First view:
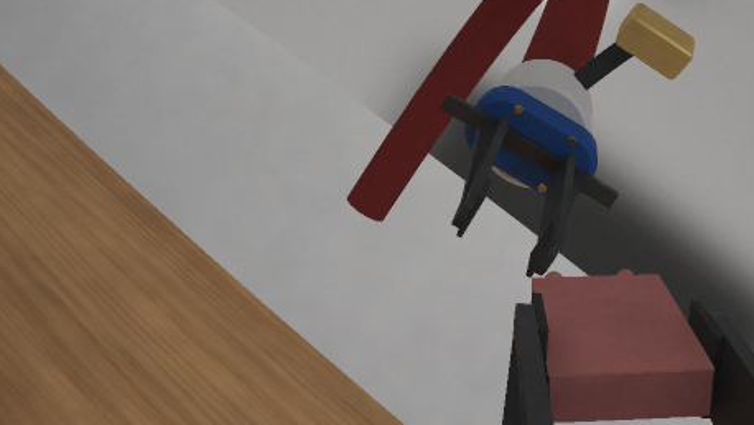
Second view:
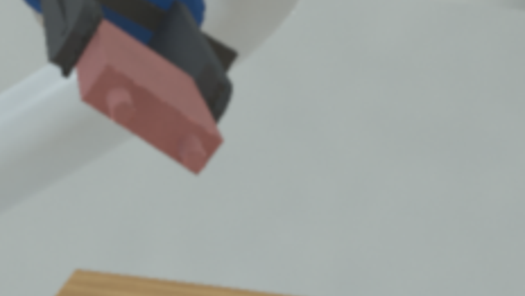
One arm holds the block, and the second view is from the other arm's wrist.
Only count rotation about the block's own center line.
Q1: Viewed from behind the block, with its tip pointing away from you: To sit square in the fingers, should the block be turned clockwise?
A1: Yes
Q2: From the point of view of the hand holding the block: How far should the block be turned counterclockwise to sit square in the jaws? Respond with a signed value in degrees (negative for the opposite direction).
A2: -4.7
